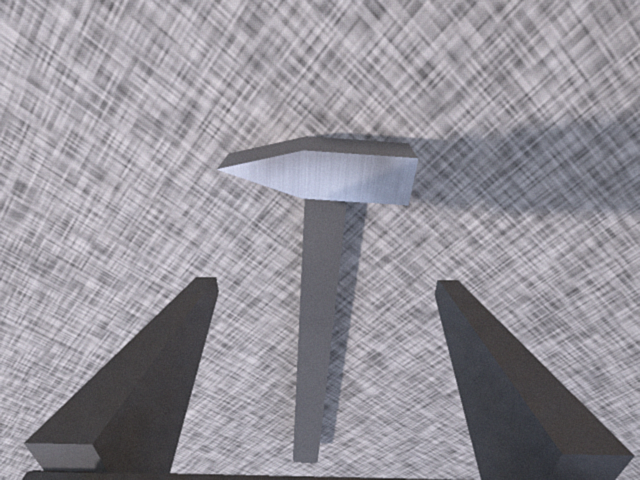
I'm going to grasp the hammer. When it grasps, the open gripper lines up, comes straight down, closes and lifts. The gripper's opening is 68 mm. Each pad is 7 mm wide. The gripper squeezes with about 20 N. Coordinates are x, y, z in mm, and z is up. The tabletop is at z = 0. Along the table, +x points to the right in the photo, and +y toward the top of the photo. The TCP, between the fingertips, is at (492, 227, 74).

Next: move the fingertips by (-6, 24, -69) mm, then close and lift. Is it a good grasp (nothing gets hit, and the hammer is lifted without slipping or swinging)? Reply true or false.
false

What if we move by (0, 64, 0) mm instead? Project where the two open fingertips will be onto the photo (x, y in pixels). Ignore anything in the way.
(175, 54) and (484, 55)

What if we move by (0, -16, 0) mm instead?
(224, 322) and (427, 325)
